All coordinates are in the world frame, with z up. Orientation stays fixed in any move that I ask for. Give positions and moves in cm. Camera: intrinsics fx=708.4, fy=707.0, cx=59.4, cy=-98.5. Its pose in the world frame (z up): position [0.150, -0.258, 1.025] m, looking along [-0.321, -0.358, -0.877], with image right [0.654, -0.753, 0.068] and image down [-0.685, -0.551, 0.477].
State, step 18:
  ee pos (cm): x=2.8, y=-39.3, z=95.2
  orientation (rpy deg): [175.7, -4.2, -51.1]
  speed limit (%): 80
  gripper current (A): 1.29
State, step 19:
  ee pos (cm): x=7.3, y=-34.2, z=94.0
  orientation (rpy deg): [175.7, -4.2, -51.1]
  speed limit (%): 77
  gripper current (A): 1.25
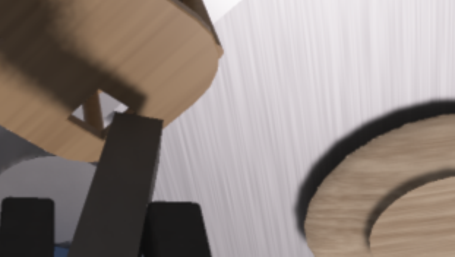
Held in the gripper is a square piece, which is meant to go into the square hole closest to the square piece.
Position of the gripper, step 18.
x=2.8, y=-39.3, z=95.2

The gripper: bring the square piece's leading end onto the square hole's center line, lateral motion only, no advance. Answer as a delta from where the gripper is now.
x=-0.3, y=0.8, z=0.0
